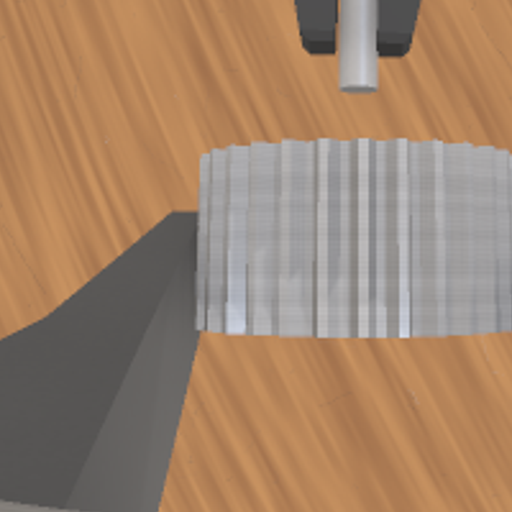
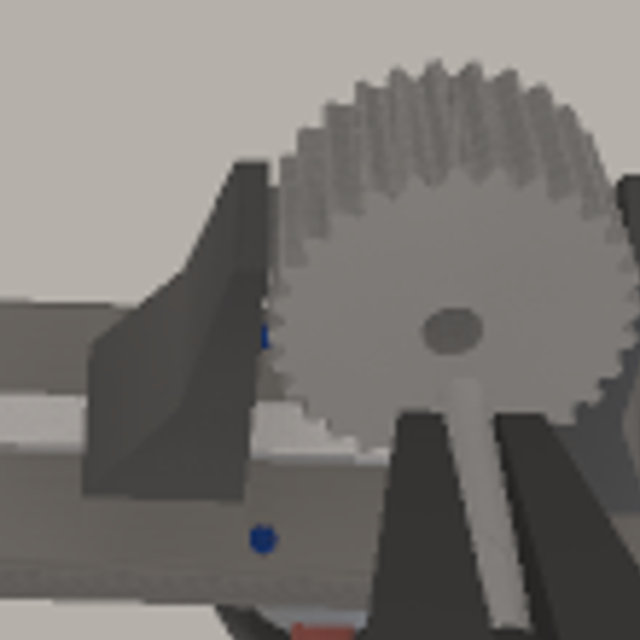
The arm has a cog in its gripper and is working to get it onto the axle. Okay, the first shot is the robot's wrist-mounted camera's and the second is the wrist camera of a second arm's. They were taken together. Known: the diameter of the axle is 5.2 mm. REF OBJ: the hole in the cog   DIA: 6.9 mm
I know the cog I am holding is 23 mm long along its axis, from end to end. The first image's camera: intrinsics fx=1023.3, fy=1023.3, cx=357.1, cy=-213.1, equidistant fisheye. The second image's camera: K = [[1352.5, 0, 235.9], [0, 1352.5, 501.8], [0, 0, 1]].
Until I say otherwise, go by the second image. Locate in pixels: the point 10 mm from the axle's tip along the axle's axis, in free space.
[451, 337]
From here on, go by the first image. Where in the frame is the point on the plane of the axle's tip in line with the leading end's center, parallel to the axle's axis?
[358, 90]
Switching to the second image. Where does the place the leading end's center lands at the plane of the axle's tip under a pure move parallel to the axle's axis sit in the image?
[463, 390]
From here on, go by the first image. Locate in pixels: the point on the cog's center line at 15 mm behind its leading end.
[358, 274]
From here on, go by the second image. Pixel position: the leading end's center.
[452, 331]
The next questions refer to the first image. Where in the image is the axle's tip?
[358, 89]
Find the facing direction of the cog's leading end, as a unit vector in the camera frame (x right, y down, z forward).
[0.00, -0.87, 0.49]
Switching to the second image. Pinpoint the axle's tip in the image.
[462, 395]
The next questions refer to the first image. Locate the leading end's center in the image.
[358, 163]
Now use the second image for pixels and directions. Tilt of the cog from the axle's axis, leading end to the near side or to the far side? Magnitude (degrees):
0°
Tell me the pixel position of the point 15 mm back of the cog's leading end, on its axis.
[439, 253]
